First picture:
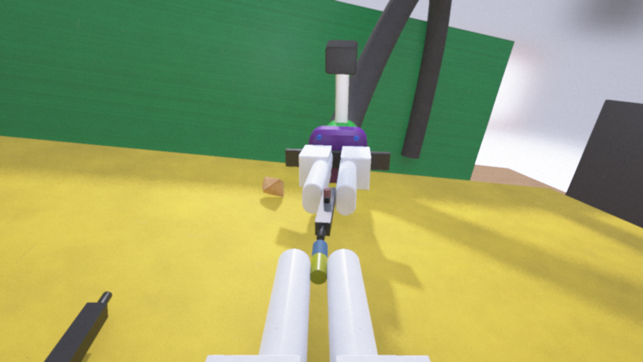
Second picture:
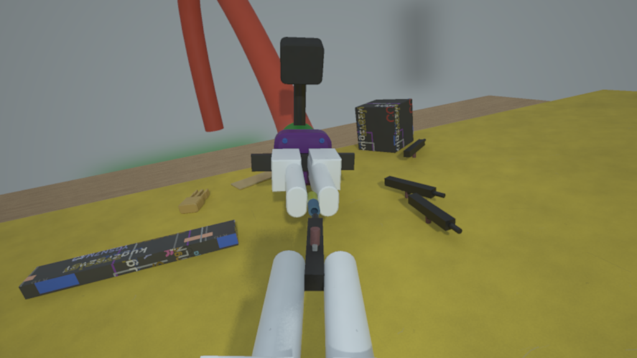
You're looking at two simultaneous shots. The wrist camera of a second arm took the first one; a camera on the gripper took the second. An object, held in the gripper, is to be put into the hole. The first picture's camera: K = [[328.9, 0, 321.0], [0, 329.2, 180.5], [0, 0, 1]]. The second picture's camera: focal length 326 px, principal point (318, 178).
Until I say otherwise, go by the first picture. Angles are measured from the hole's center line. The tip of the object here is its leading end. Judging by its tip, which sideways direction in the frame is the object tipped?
Left
